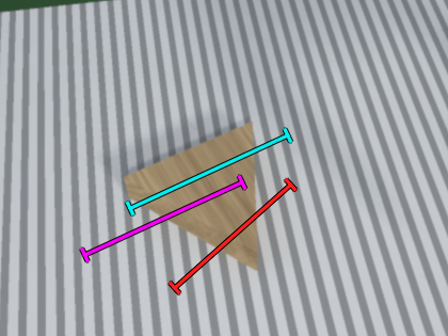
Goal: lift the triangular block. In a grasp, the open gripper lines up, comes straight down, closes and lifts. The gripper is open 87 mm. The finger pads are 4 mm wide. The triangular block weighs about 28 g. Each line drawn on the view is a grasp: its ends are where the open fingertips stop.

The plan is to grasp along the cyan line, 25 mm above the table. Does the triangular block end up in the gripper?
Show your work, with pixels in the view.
Open fingertips: (130, 208) and (287, 135)
Way in: clear.
Between the pads: nothing. They close 7 mm short of it.
Answer: No.
